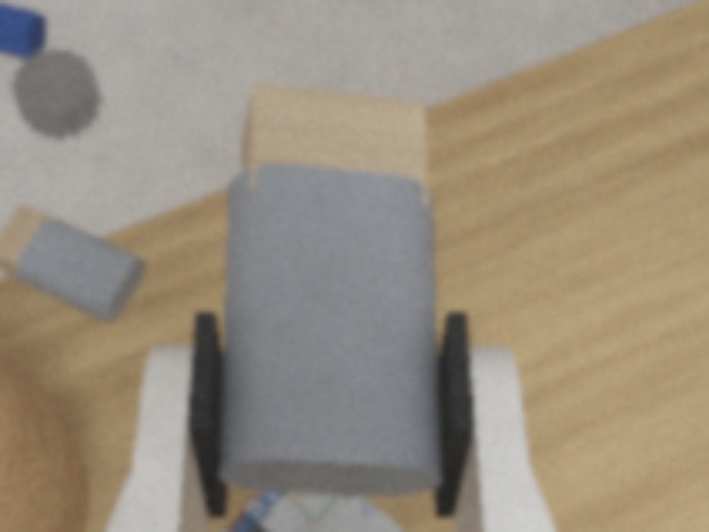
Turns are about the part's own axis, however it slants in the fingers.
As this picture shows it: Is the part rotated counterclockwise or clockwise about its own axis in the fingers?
clockwise
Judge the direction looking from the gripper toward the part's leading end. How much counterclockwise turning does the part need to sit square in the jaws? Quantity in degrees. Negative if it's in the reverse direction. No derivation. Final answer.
11
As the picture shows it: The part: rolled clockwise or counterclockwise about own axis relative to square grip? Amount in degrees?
clockwise, 11°
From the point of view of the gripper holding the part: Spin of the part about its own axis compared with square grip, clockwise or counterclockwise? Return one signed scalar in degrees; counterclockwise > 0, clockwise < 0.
-11
